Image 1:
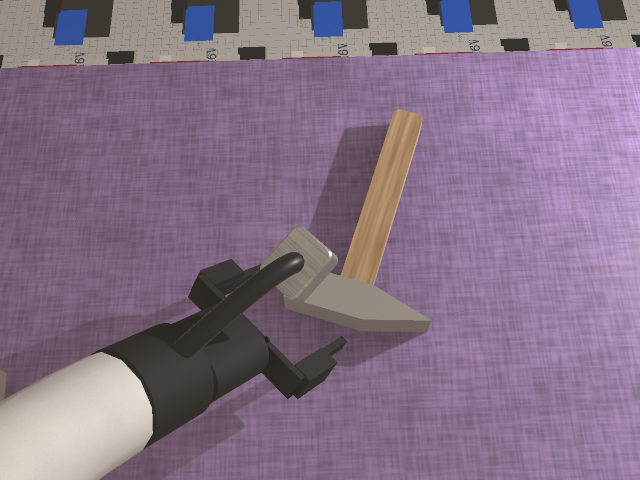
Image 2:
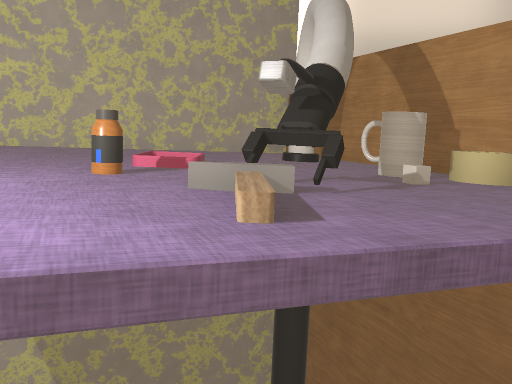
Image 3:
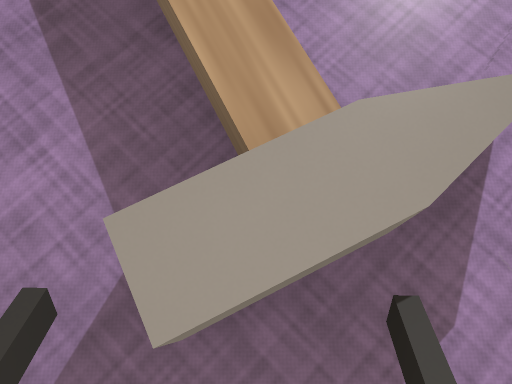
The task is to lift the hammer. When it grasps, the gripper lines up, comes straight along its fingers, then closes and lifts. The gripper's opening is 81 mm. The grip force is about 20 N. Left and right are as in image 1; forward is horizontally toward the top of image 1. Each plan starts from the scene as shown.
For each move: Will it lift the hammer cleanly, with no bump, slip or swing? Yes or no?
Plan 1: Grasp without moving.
No
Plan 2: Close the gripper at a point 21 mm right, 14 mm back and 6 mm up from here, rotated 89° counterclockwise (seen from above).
No
